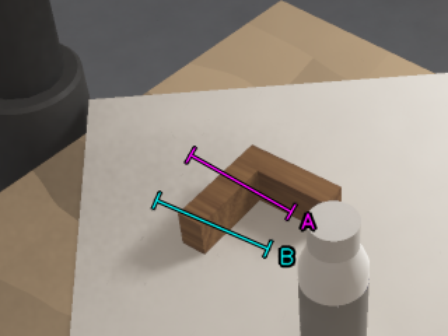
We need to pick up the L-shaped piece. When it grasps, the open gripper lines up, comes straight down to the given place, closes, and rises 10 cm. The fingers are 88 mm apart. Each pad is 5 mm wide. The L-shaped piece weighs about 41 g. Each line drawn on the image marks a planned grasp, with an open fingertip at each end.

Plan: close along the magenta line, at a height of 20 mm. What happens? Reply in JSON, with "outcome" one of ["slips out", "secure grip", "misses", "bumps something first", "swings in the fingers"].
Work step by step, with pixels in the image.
Open fingertips: [190, 155] and [291, 211]
Way in: clear.
The fingers overlap it by 8 mm from their tips.
Width at the pads: 18 mm
Once gripped, the pads press on it head-on.
Weight: about 41 g
Center of mass: [258, 196], 15 mm horizontally from the middle of where it's gripped
The pads can hold that.
Answer: {"outcome": "secure grip"}
